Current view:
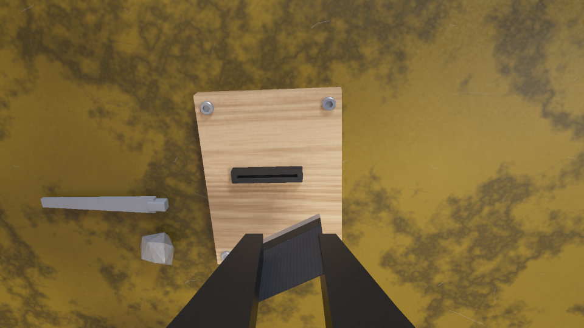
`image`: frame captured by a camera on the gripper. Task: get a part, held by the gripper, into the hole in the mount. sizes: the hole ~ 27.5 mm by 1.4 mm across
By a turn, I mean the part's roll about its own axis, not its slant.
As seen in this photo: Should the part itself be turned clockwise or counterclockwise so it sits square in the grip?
clockwise
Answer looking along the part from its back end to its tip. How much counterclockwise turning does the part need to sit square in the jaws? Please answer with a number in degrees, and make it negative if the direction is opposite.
-27
